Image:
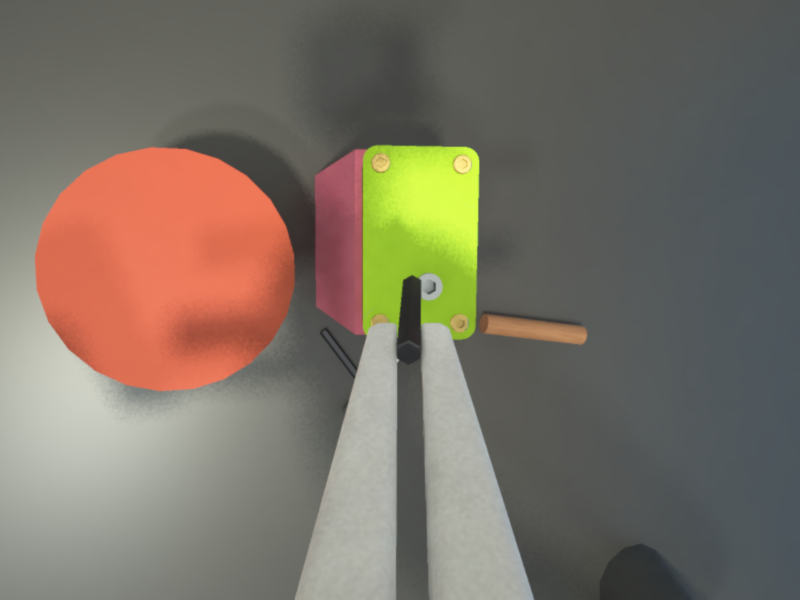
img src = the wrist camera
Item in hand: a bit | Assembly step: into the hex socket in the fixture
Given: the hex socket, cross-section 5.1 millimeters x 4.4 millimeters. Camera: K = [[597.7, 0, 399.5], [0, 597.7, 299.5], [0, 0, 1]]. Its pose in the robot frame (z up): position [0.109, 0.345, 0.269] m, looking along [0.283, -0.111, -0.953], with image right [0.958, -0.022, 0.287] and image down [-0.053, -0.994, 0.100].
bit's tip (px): (412, 284)
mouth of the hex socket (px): (429, 286)
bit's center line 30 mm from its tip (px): (408, 350)
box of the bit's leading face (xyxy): [402, 275, 421, 293]
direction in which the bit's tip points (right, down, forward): [0.04, -0.39, 0.92]

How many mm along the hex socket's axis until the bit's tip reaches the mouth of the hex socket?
Hard to tell when looking along the axis: probably 55 to 75 mm. A side view would settle it.
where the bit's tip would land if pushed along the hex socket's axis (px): (392, 269)

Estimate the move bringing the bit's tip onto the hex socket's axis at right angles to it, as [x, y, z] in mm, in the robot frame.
[11.2, -5.9, 2.5]

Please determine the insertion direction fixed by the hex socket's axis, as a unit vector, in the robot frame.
[0.21, -0.01, -0.98]

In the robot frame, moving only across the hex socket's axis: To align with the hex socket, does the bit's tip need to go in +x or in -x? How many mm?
+x, 11.2 mm

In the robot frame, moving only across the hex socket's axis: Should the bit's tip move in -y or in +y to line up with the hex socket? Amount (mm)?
-y, 5.9 mm

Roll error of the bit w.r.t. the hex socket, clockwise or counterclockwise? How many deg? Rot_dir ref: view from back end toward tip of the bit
counterclockwise, 1 degree

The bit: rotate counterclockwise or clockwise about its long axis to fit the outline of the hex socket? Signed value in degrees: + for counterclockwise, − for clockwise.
-1

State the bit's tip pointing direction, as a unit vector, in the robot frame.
[0.32, 0.28, -0.90]

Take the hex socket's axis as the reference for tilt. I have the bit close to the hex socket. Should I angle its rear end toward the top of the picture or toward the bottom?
Top

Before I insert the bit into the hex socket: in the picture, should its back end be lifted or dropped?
Lifted

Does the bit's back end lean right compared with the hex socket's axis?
no

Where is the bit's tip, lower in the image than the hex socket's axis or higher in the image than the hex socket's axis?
higher
